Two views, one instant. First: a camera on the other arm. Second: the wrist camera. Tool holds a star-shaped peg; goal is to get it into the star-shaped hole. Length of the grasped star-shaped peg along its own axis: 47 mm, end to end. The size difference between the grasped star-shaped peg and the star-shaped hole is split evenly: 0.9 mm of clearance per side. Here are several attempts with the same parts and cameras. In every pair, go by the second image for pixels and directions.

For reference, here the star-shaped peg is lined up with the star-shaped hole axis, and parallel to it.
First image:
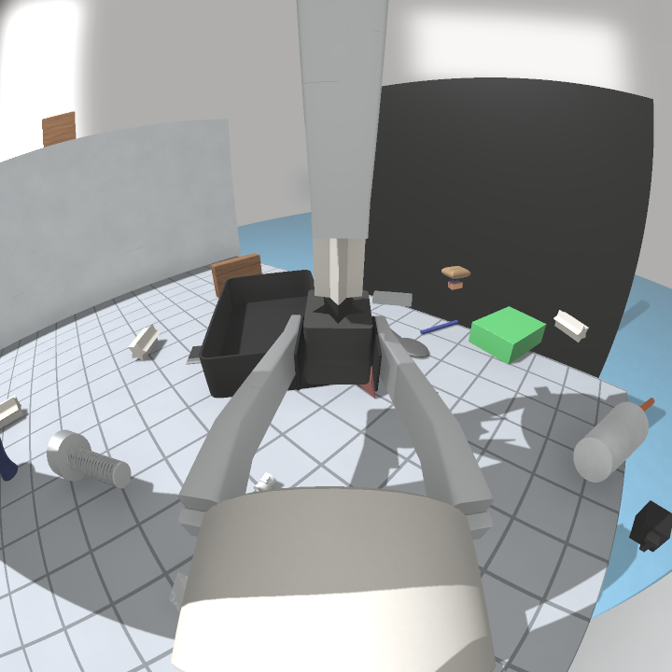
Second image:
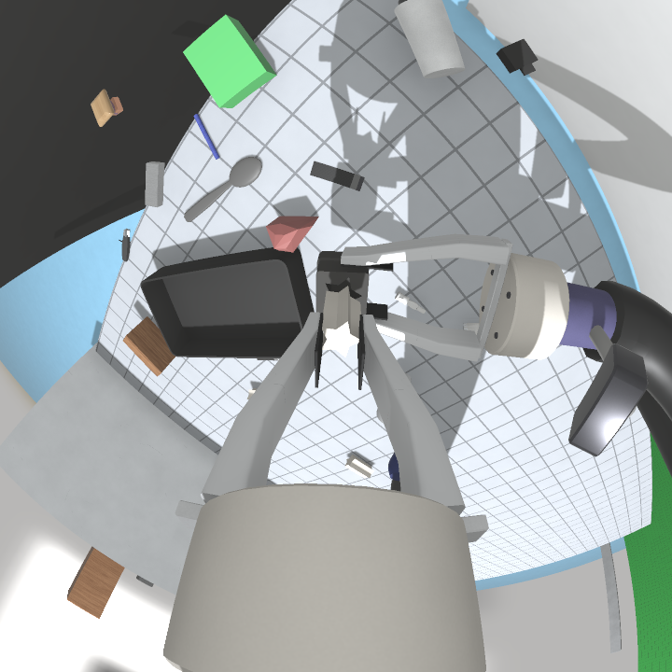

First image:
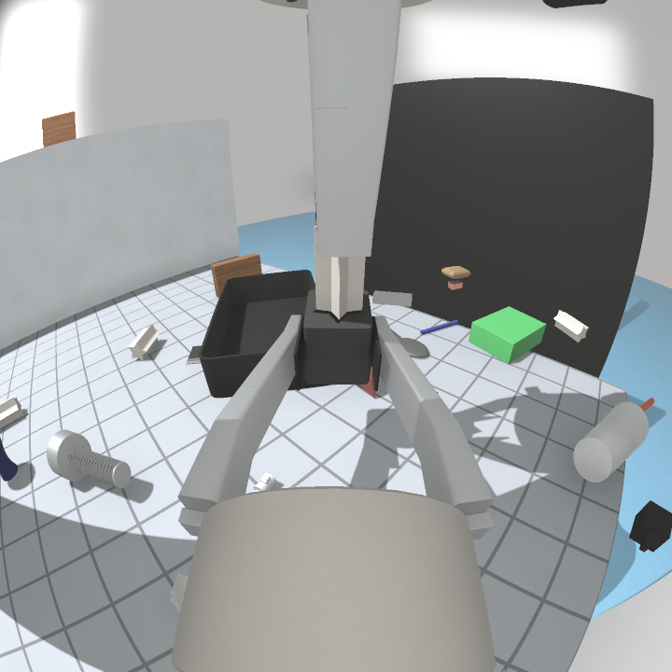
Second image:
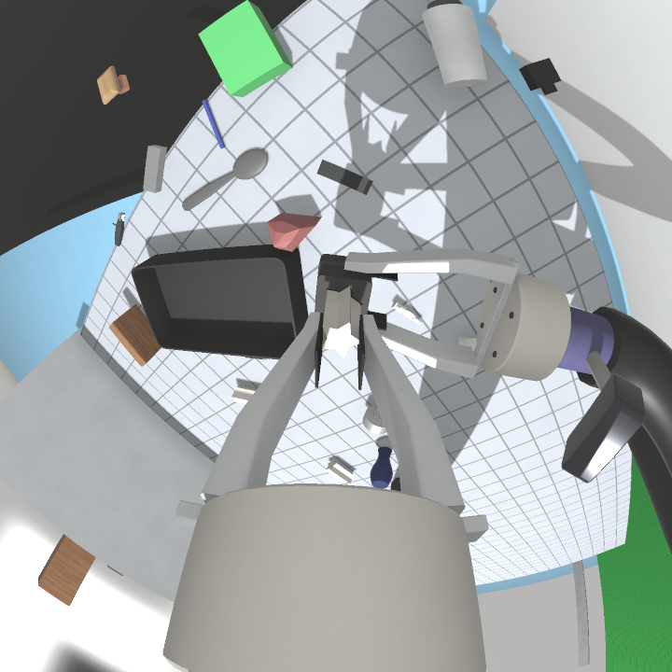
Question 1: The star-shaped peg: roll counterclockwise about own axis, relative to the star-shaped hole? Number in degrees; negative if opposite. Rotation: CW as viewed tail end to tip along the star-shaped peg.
0

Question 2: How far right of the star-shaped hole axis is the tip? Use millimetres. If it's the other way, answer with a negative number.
-0.5

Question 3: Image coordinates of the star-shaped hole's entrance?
(342, 301)

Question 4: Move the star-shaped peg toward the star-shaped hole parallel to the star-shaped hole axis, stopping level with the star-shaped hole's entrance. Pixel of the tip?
(341, 300)

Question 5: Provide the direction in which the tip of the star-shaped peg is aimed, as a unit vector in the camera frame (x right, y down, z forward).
[0.04, -0.55, 0.83]

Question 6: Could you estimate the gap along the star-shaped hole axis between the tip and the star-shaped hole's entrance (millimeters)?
1.0 mm

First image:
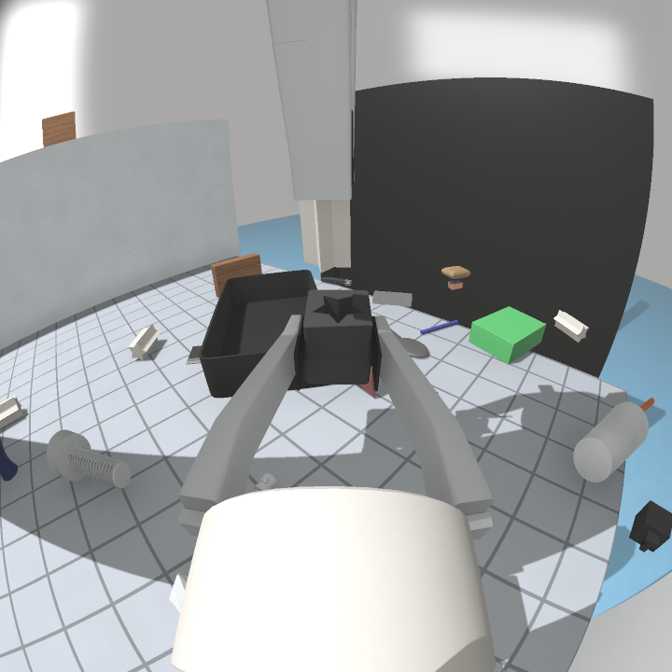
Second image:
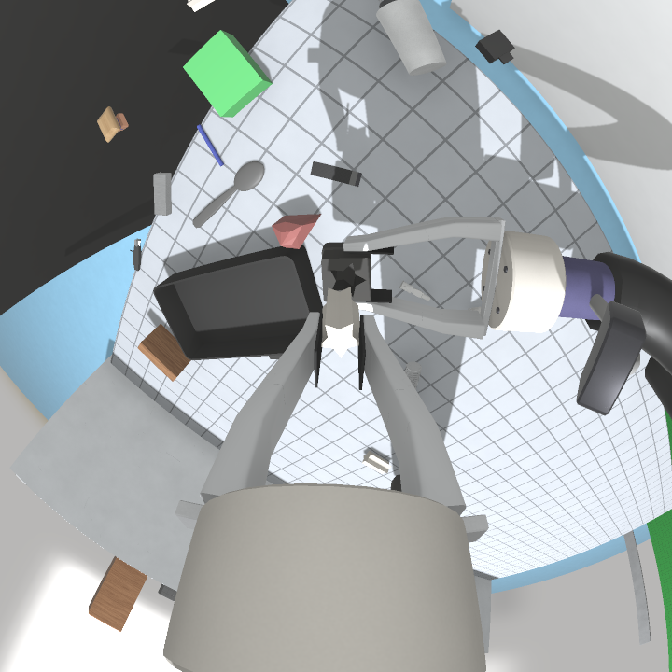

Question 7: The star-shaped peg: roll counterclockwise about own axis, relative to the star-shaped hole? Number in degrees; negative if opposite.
-17

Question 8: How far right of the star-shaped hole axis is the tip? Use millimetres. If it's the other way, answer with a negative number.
-4.0

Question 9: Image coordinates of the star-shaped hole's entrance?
(346, 280)

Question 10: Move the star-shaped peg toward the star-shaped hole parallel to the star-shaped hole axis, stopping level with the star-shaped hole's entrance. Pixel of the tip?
(341, 286)

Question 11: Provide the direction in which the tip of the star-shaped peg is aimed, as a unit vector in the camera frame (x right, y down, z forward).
[0.01, -0.56, 0.83]

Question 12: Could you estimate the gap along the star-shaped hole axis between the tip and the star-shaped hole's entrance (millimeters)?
26.1 mm

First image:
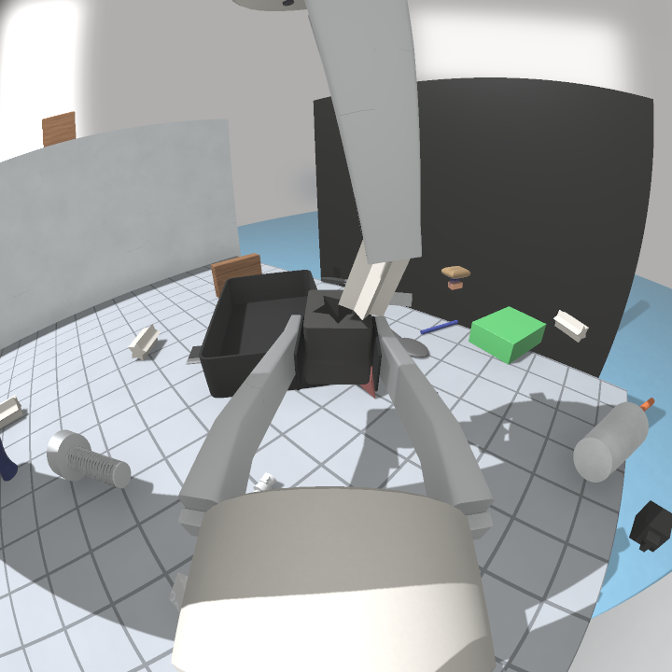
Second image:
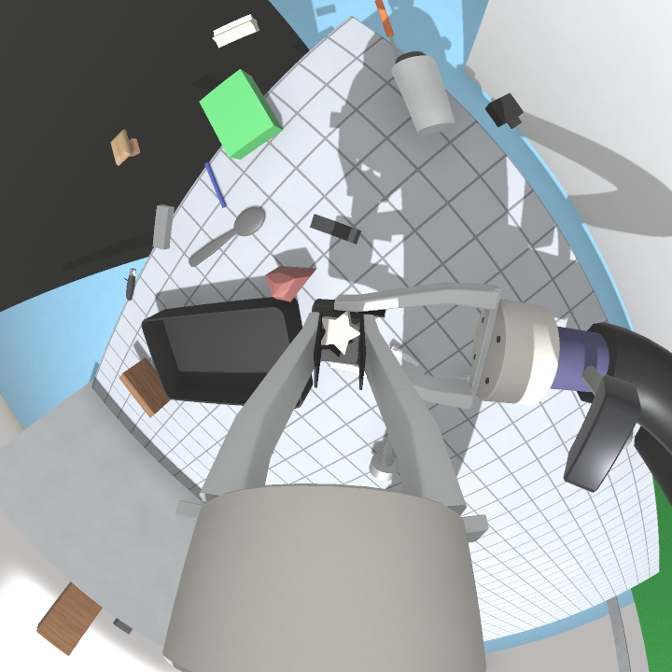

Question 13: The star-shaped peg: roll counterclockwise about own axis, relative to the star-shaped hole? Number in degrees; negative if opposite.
+1

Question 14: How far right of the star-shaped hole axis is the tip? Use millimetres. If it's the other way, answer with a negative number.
+5.2

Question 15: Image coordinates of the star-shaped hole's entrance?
(334, 340)

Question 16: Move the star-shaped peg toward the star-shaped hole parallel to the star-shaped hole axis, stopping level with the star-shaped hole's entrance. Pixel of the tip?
(343, 325)

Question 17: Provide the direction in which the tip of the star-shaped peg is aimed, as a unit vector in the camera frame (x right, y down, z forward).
[0.07, -0.08, 0.99]

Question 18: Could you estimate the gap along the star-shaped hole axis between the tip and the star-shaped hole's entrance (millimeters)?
5.0 mm

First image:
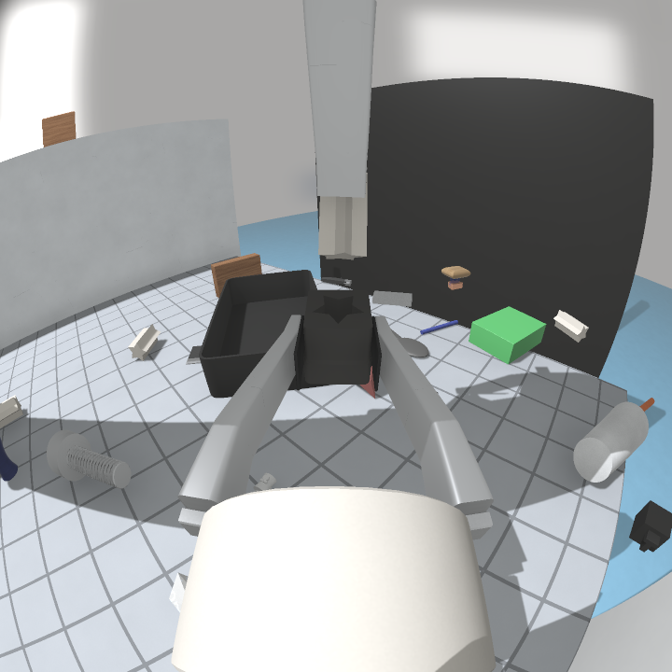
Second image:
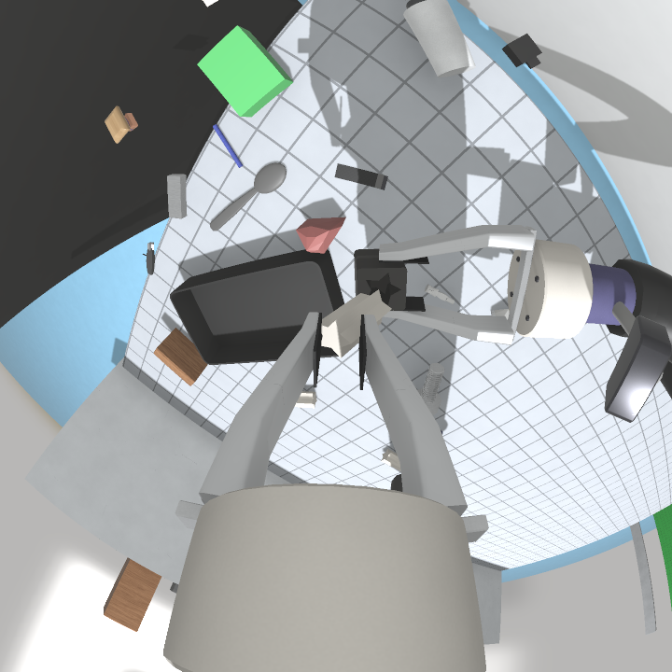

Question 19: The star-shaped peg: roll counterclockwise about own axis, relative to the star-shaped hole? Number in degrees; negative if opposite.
+5

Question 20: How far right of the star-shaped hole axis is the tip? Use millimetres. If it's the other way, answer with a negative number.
-6.9

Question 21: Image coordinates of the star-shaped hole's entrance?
(382, 290)

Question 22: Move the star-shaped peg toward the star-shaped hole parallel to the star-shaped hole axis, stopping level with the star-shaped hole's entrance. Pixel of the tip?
(372, 288)

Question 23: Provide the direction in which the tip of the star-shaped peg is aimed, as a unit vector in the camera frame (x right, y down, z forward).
[0.60, -0.46, 0.66]

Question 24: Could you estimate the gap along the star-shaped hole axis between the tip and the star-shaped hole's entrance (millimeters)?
27.3 mm
